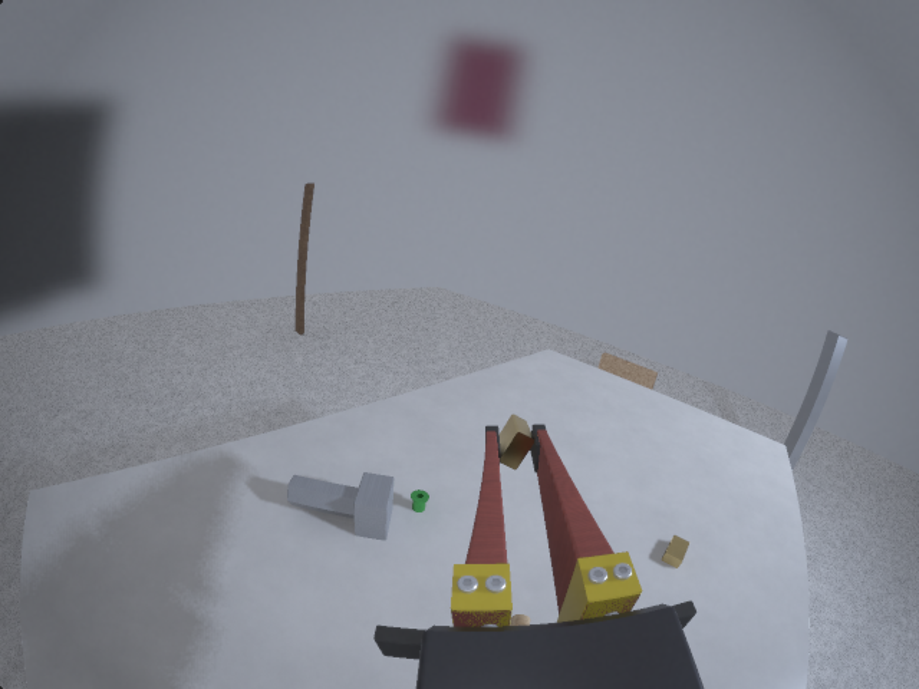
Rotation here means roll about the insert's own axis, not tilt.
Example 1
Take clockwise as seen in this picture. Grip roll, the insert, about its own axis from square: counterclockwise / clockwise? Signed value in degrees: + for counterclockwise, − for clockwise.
-30
